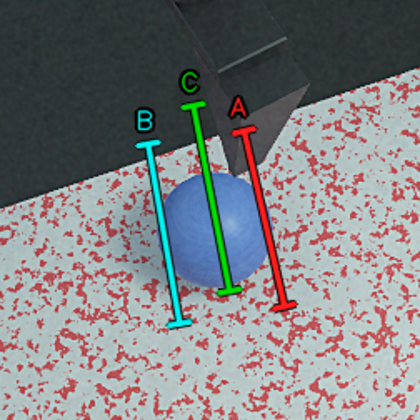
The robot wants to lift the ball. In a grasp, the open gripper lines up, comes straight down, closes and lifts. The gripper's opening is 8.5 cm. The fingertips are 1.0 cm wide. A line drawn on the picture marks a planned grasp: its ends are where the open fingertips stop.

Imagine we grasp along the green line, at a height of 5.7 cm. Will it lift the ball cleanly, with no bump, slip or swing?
No
